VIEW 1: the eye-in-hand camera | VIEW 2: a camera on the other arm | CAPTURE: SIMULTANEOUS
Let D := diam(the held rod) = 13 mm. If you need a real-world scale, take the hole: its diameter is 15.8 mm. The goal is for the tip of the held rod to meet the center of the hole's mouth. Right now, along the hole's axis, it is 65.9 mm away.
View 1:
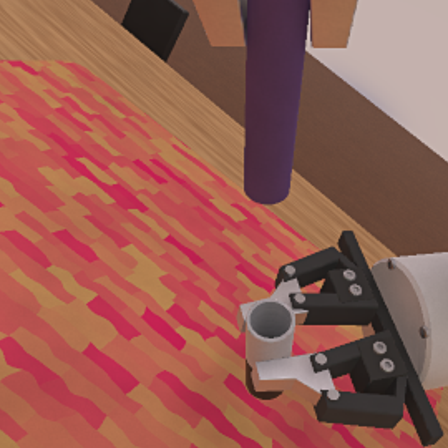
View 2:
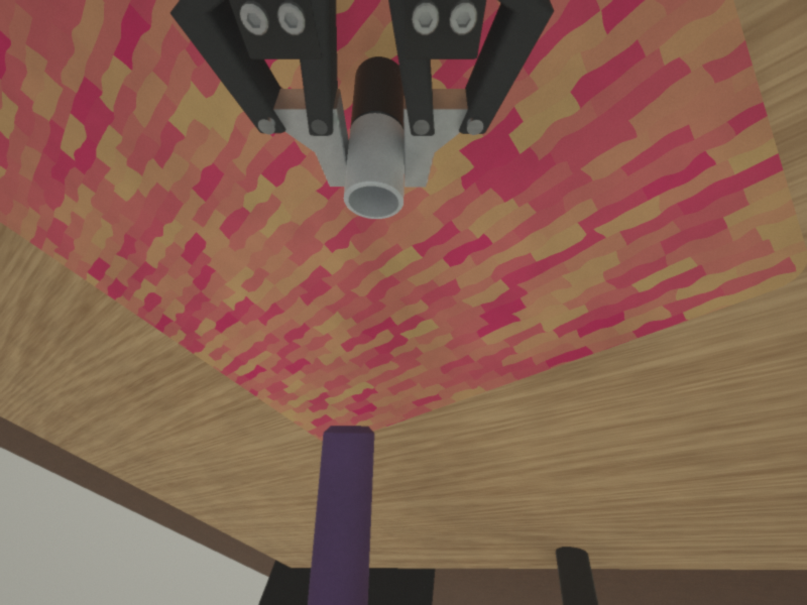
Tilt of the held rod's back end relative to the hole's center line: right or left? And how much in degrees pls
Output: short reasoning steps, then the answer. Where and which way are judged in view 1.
Tip at (266, 192)
50 mm back along its center line: (277, 29)
If it were straight, that would be at (273, 29)
The difference has a component of 3.5 px right
At about 4.7 px/mm, that's 3.5 / 4.7 = 0.7 mm
Its back end leans asin(0.7 / 50) = 1° that way, so its tip points left
So: 1 degree right

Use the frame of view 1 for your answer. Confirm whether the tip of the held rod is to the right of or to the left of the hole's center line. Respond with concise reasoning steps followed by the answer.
Tip at (266, 192), hole at (270, 319)
Gap along the axis ≈ 65.9 mm
Pushed straight in, it lands at (261, 313)
Its miss has a component of 10.0 px left
Scale that way ≈ 2.68 px/mm
Offset = 10.0 / 2.68 = 3.7 mm
So: left

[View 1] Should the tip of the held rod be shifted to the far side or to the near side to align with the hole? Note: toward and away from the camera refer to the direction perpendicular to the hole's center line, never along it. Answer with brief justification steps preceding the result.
View 1: tip at (266, 192), hole at (270, 319)
View 2: tip at (349, 425), hole at (373, 202)
Let g be the gap along the axis, d the offset away from view 1's camera, and s the offset to the right in view 1
s ≈ -3.7 mm
In view 1 it looks 35.7 mm out along the axis: 0.51 g + 0.86 d + 0.01 s = 35.7
In view 2 it looks 55.2 mm out along the axis: 0.81 g - 0.1 d - 0.58 s = 55.2
Solving: g = 65.8 mm, d = 2.5 mm
So: near side
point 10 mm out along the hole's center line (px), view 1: (271, 305)
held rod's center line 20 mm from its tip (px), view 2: (343, 516)
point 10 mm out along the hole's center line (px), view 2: (372, 230)
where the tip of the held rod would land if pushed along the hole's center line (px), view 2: (364, 208)

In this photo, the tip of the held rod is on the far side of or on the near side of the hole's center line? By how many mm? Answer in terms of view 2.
3.3 mm to the far side

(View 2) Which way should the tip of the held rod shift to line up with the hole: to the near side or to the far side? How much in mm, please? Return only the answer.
3.3 mm to the near side
